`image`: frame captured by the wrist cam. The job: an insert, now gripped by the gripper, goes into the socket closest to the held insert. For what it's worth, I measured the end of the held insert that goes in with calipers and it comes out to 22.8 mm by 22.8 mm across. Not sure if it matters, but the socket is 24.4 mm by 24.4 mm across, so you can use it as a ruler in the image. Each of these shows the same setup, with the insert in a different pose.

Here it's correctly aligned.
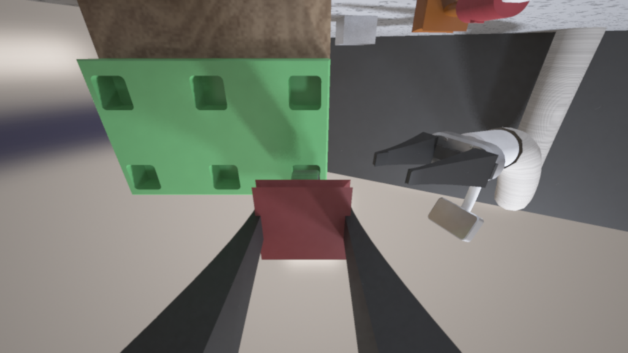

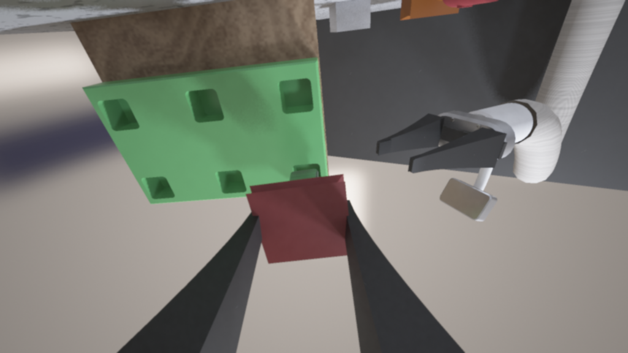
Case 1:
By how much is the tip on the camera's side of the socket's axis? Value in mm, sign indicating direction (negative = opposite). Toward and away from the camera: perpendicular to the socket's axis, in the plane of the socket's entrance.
3
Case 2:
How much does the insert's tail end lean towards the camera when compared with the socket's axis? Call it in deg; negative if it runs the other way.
4
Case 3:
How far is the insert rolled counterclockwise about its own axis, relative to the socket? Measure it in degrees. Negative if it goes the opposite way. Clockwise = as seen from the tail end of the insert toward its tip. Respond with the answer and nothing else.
2
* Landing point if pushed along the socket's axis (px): (306, 173)

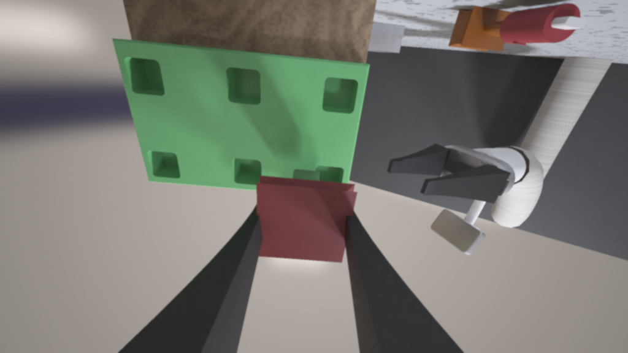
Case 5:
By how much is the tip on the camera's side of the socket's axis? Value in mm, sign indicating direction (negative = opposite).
2
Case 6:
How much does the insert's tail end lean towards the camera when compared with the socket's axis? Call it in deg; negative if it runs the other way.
0
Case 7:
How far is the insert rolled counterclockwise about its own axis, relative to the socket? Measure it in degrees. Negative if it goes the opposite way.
-1
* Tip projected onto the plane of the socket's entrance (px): (306, 177)

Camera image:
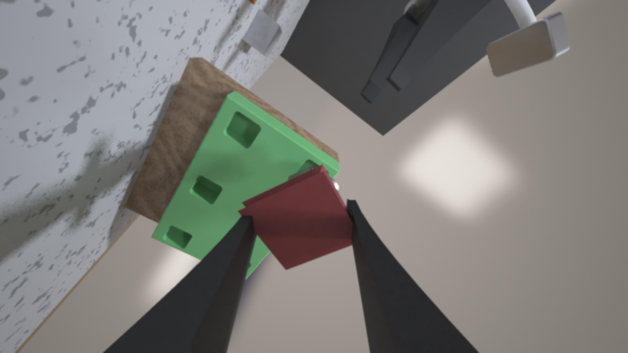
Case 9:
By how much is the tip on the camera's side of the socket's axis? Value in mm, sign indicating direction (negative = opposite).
1
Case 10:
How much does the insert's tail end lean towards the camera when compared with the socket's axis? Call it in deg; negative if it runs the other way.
0
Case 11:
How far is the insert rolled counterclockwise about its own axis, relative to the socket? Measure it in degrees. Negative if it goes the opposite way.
-26
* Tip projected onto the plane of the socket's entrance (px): (306, 174)

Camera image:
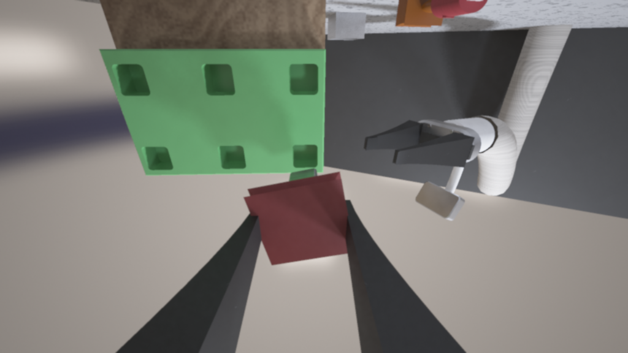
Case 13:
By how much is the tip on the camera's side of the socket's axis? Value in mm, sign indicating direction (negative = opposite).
-6
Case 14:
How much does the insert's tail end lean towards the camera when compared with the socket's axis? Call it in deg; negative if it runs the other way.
0
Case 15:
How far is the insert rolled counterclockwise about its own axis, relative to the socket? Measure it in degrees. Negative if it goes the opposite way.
12
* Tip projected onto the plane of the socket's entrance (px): (305, 162)
